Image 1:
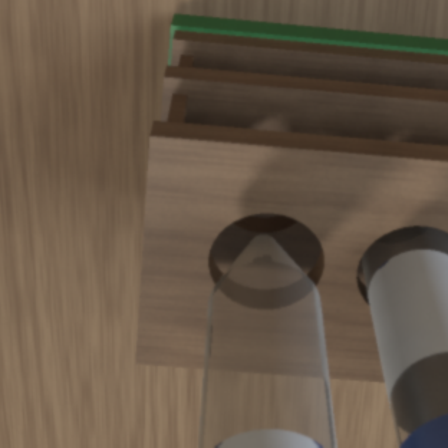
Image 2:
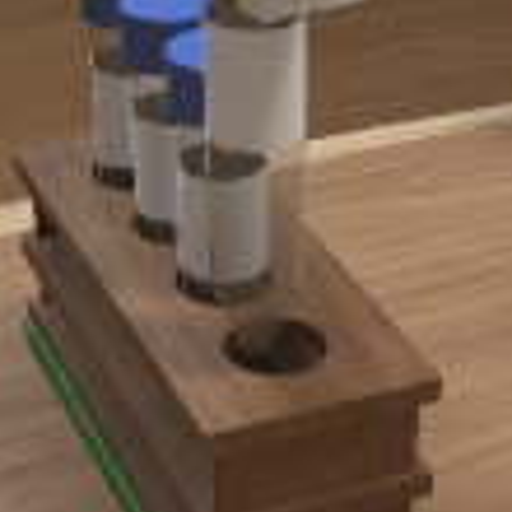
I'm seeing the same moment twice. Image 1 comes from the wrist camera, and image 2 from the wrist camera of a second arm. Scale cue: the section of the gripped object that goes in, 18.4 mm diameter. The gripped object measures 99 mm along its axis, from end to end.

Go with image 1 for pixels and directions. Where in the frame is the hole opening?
[266, 262]

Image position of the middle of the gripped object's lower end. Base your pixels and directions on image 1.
[263, 245]

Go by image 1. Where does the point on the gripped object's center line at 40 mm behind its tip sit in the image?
[267, 426]

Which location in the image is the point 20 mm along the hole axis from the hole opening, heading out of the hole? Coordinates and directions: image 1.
[268, 340]

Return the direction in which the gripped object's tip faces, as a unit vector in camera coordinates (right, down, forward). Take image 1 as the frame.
[-0.01, -0.36, 0.93]

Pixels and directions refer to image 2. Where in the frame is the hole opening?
[275, 345]

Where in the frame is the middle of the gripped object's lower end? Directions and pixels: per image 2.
[255, 347]

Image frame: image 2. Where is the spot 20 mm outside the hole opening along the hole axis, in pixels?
[275, 261]

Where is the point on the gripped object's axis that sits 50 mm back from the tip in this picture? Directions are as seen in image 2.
[254, 125]

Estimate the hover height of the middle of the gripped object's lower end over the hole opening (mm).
1.5 mm

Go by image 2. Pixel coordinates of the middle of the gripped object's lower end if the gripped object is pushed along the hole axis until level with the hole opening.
[255, 353]

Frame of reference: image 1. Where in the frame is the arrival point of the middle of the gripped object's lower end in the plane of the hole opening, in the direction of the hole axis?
[263, 239]

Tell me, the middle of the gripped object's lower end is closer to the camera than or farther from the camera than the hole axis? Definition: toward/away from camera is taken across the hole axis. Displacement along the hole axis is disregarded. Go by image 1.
closer

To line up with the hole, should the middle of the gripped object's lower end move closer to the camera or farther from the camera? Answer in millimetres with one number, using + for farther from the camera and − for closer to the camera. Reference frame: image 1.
5.0

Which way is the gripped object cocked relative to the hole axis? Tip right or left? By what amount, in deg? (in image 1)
0 degrees

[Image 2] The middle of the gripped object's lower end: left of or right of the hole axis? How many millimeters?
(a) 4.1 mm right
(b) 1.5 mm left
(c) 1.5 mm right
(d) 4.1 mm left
d

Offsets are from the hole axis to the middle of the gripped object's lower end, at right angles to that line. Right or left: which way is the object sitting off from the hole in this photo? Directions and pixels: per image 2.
left
